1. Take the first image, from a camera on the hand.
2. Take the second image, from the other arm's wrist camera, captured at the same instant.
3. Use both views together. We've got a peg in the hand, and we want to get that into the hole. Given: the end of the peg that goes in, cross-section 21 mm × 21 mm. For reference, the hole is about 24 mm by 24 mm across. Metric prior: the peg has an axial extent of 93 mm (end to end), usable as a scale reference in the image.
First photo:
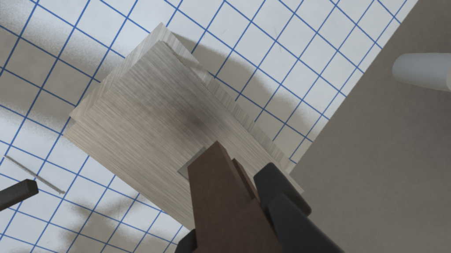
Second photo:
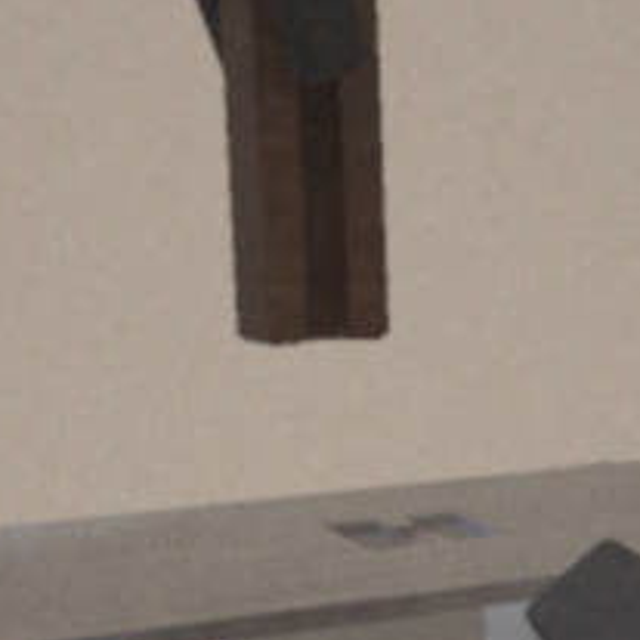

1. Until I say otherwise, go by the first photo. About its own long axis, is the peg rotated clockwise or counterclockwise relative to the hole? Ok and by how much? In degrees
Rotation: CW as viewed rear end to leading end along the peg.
Clockwise, 1 degree
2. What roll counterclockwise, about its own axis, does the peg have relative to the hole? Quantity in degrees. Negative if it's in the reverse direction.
-1
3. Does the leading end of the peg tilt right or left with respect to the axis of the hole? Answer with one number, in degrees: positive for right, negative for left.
0
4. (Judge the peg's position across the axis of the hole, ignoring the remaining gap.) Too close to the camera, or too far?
Too close.
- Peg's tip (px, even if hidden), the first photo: (215, 165)
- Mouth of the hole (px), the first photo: (203, 171)
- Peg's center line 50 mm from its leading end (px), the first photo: (236, 225)
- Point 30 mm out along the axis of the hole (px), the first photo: (209, 195)
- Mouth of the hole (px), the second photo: (414, 527)
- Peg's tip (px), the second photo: (311, 340)
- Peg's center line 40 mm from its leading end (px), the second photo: (300, 102)
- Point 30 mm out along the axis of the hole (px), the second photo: (408, 348)
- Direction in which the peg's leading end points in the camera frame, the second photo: [0.04, 0.99, 0.14]
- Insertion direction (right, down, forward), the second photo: [0.04, 0.99, 0.14]
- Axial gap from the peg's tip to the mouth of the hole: 31.5 mm
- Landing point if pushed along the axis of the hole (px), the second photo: (319, 519)
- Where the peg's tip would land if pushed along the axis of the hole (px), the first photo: (207, 144)
